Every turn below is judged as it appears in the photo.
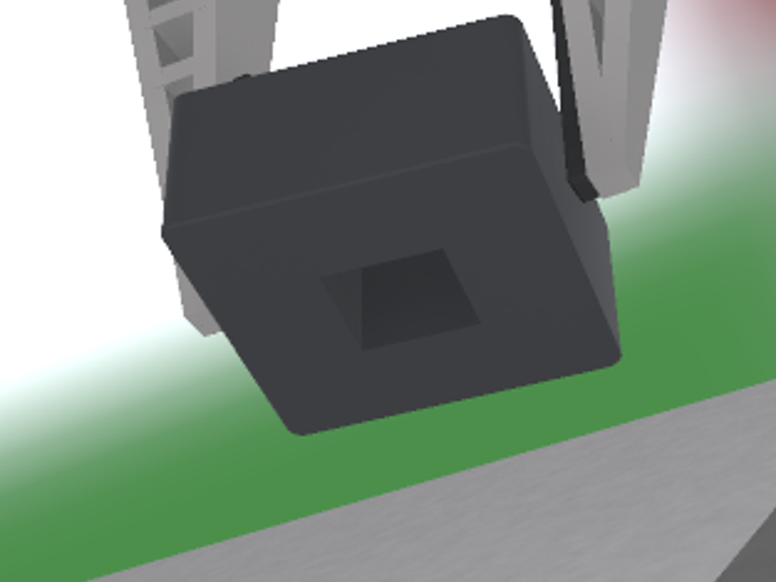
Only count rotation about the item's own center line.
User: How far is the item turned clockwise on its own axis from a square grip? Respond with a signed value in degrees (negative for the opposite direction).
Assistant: 9

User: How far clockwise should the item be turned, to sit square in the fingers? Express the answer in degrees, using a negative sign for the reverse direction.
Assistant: -9
